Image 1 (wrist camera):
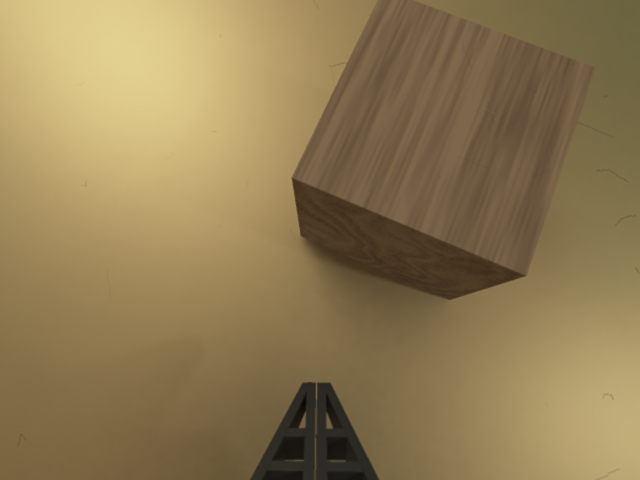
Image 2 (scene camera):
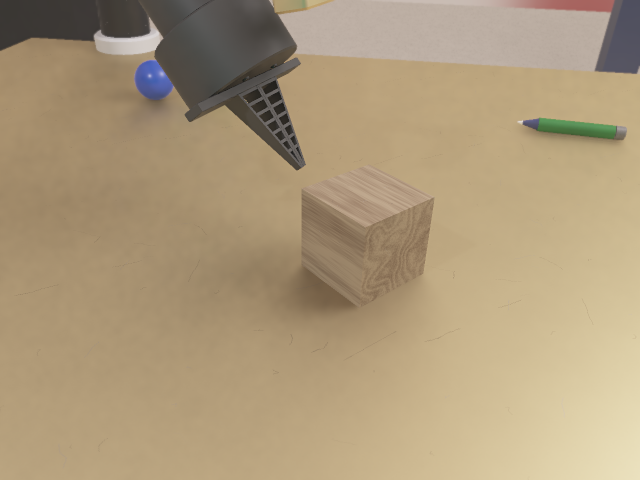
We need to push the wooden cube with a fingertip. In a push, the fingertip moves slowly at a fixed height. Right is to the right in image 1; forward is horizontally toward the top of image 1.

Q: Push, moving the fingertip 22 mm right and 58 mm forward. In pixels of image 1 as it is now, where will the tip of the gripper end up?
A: (400, 158)

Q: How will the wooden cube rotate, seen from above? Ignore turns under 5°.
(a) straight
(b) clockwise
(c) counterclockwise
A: b

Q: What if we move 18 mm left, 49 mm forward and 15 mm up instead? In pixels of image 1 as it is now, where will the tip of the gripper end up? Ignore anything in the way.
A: (236, 168)

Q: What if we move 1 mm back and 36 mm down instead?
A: (317, 379)
